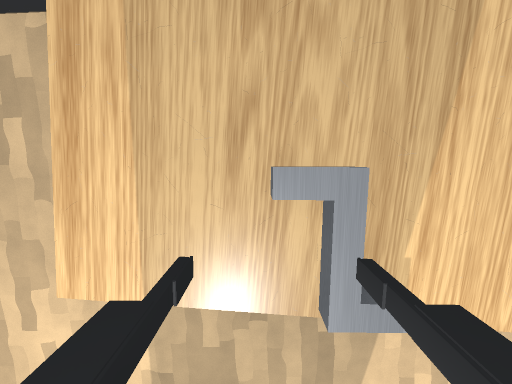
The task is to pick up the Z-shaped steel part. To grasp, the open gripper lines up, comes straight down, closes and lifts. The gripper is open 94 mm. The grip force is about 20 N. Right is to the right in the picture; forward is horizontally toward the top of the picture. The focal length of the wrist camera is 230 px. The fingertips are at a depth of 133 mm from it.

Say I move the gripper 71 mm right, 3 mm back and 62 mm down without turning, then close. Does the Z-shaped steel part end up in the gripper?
Yes.
